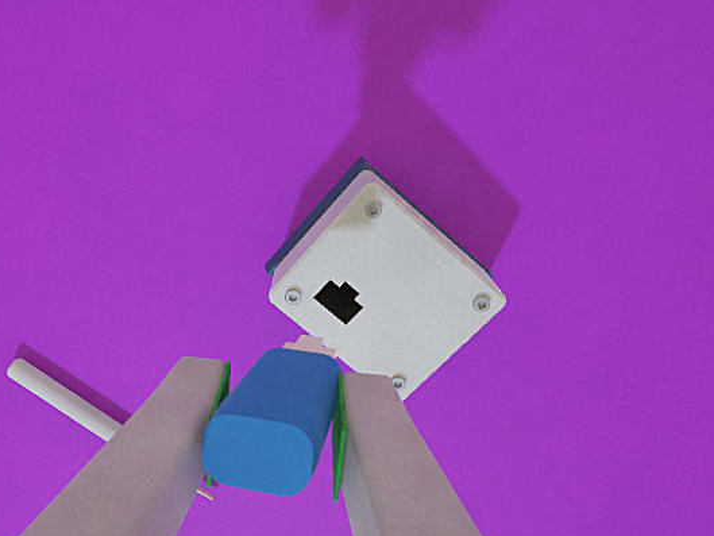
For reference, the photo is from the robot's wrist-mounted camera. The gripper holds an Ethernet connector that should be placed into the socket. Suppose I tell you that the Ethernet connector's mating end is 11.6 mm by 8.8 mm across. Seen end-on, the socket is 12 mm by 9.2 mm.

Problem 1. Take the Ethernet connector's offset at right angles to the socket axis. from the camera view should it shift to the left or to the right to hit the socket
to the right
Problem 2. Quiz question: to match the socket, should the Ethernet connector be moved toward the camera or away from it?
Toward it
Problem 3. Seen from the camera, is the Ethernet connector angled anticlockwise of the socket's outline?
Yes
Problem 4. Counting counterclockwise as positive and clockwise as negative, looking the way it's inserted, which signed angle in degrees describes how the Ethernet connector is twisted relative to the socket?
36°
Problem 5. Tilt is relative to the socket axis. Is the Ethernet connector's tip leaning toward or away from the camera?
It's leaning away from the camera.
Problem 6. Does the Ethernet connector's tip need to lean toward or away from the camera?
It needs to lean toward the camera.
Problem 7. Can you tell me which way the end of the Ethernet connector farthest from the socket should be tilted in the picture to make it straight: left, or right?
Right
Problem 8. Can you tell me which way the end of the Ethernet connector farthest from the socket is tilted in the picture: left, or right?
Left
